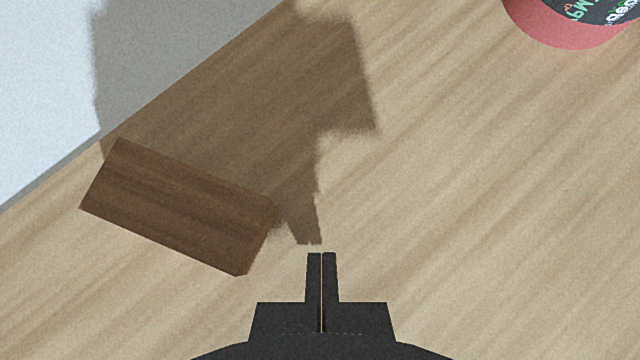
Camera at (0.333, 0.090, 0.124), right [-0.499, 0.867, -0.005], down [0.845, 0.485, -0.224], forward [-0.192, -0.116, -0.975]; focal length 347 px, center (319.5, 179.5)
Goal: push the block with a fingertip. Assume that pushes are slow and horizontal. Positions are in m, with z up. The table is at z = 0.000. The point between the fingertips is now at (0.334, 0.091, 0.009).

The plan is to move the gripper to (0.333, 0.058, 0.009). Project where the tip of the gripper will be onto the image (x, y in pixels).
(240, 210)

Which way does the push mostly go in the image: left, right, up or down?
left

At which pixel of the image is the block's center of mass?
(187, 208)

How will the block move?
It slides, and turns counterclockwise by about 10° (seen from above).
